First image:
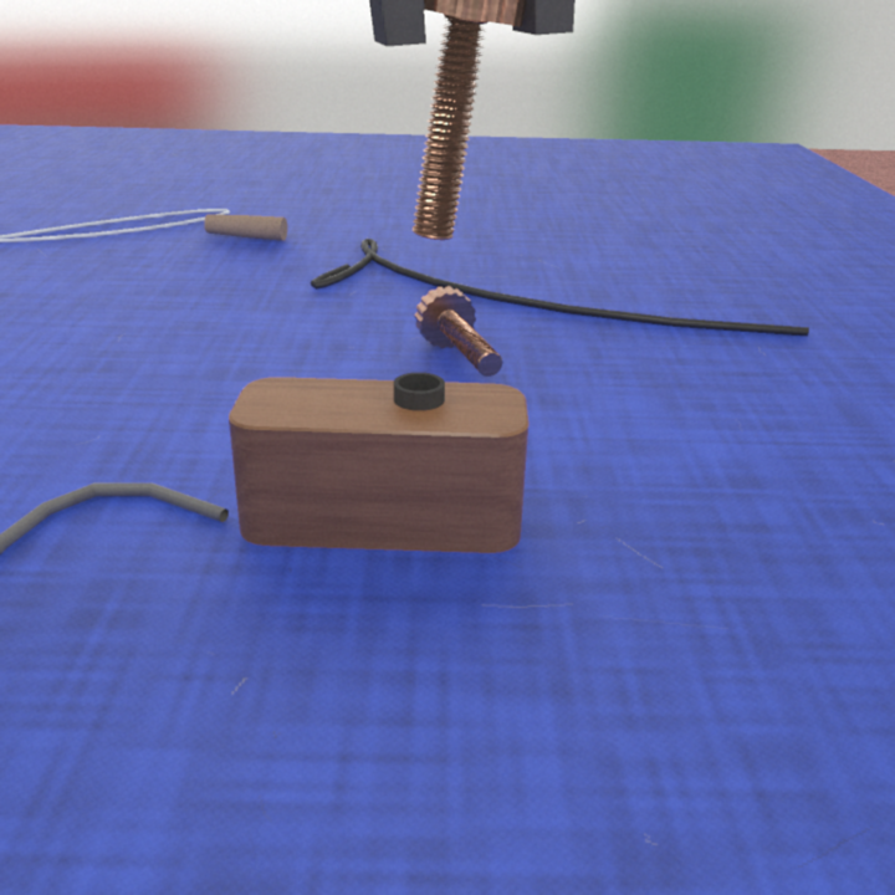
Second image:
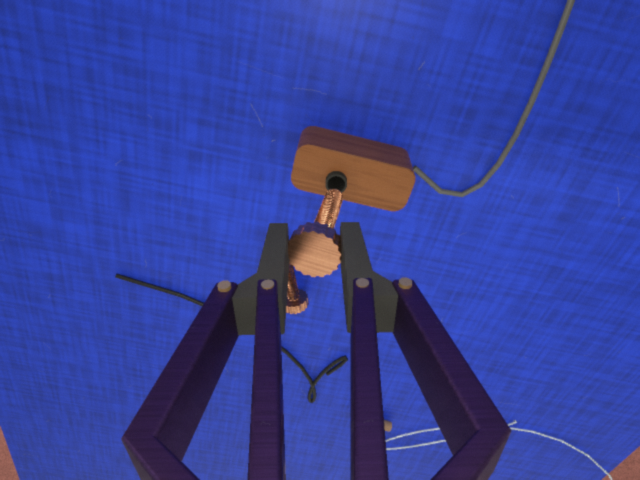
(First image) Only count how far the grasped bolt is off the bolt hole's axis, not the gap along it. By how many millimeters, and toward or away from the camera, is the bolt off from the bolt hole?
13.8 mm toward the camera.
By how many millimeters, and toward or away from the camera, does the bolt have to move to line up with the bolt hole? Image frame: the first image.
13.8 mm away from the camera.
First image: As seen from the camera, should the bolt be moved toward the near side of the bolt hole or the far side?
far
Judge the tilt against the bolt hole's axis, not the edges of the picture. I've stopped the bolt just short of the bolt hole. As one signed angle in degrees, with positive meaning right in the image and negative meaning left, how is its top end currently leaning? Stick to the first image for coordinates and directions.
8°
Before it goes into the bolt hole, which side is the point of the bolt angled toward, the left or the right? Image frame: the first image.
It's angled toward the left.
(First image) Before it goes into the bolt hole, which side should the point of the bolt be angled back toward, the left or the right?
It should be angled back toward the right.
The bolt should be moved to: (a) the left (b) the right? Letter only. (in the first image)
a
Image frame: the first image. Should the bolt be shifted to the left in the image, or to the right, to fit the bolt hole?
It should be shifted to the left.
